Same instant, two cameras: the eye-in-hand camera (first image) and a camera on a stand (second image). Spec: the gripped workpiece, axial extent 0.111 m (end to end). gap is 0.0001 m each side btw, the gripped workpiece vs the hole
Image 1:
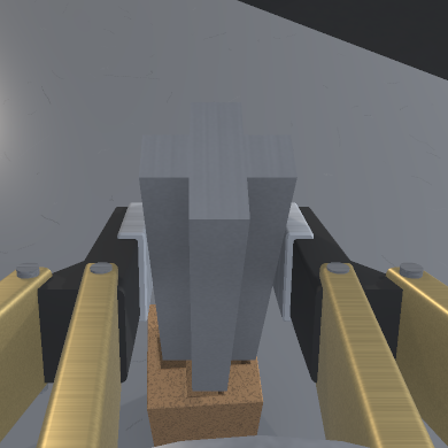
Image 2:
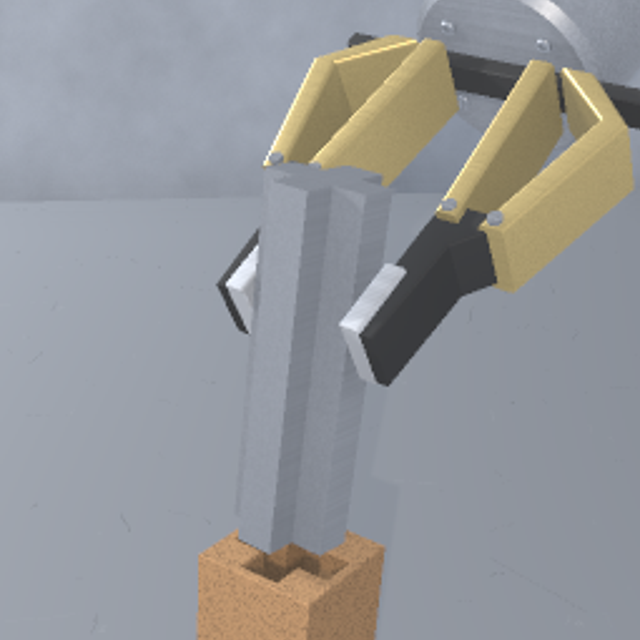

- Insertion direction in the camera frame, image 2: [-0.04, 0.84, 0.54]
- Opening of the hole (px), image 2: (292, 549)

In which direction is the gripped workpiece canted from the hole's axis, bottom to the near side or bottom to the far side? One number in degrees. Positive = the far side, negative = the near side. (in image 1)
5

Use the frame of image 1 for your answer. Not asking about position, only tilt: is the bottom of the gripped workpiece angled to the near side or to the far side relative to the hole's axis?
Far side
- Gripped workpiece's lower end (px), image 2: (288, 528)
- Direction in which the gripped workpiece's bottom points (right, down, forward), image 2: [-0.09, 0.87, 0.48]
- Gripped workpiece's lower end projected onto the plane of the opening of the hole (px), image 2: (287, 545)
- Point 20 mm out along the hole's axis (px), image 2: (296, 496)
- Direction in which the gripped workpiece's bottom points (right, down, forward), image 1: [0.00, 0.64, 0.77]

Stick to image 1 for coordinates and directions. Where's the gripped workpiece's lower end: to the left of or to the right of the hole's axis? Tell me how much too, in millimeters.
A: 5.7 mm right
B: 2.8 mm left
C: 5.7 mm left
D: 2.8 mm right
D

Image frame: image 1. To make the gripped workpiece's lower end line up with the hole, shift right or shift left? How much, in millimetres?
2.8 mm left

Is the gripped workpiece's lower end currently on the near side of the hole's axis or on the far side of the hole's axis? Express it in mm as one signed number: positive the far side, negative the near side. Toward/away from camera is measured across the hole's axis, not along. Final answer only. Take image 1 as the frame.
-0.7

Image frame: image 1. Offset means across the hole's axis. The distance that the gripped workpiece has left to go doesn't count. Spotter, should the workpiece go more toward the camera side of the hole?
No

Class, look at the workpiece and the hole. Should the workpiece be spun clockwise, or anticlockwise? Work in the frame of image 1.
anticlockwise
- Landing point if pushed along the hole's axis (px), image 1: (208, 351)

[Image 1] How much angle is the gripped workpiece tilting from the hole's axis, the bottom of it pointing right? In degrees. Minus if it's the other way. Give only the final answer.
-1
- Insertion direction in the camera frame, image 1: [0.01, 0.71, 0.71]
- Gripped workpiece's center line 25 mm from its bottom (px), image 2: (296, 457)
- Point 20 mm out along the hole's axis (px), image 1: (201, 324)
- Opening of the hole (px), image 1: (201, 349)
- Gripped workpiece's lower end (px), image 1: (208, 343)

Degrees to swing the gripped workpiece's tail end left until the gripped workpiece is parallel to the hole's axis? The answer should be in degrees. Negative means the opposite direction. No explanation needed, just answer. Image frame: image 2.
2

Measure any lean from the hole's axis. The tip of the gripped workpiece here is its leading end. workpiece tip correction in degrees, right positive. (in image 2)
2
